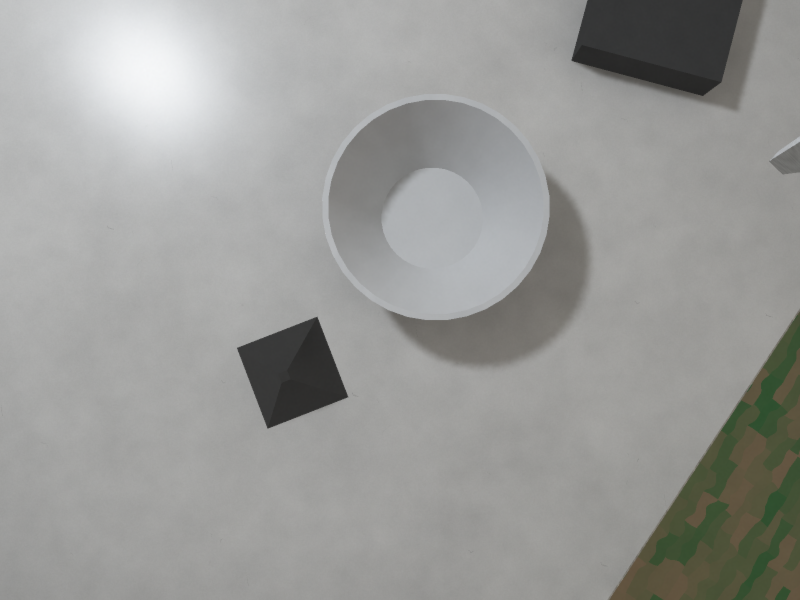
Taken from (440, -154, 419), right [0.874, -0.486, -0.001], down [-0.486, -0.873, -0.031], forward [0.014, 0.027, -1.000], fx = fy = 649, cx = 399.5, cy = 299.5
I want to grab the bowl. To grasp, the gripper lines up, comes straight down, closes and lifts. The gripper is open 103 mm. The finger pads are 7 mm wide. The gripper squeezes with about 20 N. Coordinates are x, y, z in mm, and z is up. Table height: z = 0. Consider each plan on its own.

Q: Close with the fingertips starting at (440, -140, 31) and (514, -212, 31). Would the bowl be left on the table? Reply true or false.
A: true

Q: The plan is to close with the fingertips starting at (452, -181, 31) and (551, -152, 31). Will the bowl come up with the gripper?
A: No.
